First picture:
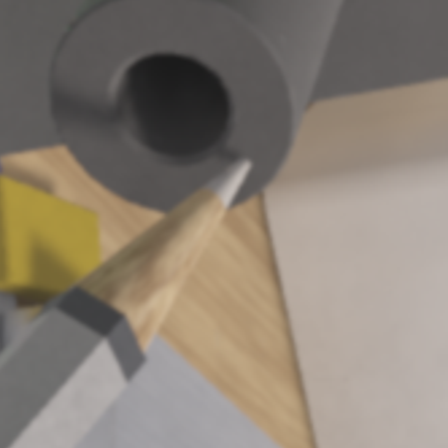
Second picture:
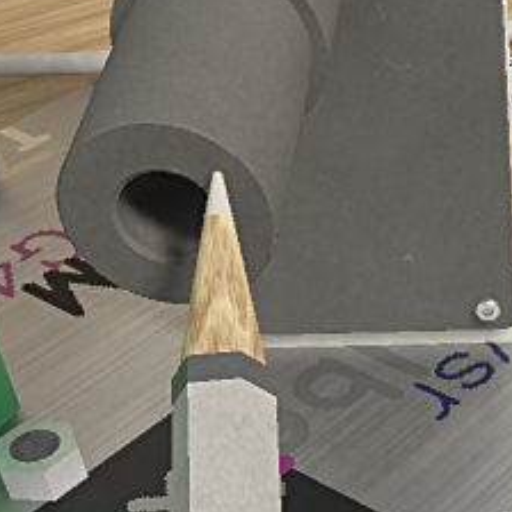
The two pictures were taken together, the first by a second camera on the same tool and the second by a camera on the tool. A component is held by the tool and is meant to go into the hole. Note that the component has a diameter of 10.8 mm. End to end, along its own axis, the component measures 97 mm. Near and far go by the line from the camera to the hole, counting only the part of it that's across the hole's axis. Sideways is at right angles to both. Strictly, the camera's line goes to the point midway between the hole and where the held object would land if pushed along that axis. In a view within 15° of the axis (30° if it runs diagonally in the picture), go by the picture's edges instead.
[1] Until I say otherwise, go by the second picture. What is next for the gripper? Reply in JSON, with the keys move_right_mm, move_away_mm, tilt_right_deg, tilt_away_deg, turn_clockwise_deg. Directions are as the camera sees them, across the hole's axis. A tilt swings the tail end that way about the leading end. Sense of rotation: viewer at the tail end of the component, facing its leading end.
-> {"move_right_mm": -3.8, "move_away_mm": 8.0, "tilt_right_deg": -14, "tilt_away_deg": -20, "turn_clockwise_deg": 0}
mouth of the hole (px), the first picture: [170, 108]
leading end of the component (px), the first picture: [245, 162]
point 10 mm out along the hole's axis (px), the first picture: [146, 161]
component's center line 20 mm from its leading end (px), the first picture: [130, 292]
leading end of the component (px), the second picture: [217, 174]
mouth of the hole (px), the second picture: [167, 218]
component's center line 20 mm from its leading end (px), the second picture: [222, 330]
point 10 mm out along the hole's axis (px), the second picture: [152, 268]
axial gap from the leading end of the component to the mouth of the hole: 0 mm
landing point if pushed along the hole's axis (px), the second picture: [217, 173]
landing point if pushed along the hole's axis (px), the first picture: [246, 160]
